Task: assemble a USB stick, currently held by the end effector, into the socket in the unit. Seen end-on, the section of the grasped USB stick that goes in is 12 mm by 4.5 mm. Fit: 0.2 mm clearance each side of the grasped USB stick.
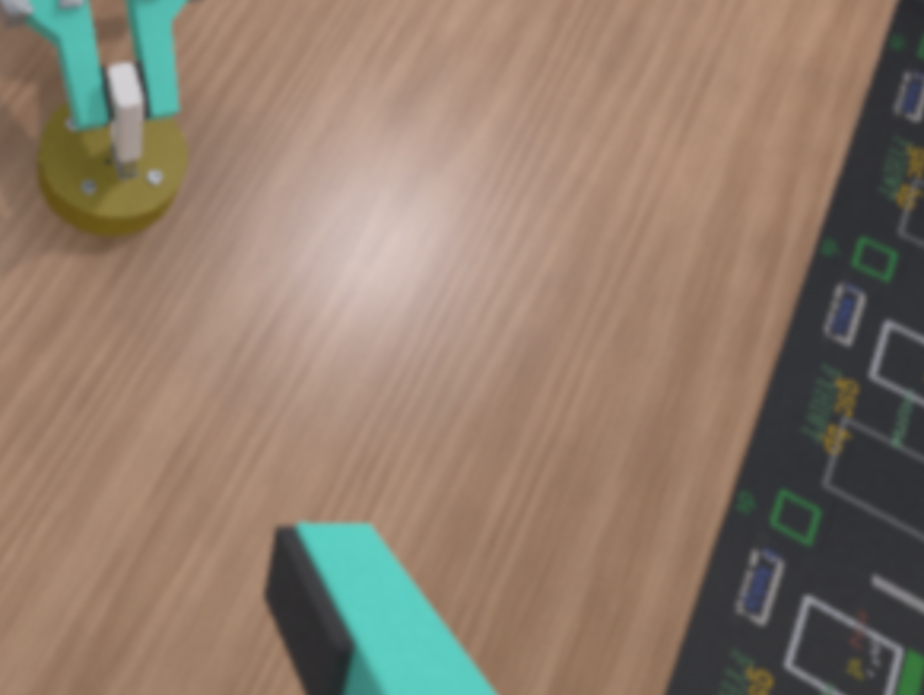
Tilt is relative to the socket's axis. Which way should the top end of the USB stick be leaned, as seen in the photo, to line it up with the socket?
Right
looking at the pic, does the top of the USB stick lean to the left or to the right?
left
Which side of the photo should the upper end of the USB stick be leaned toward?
The right.
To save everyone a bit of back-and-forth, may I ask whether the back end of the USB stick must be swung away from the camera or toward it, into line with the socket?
Away
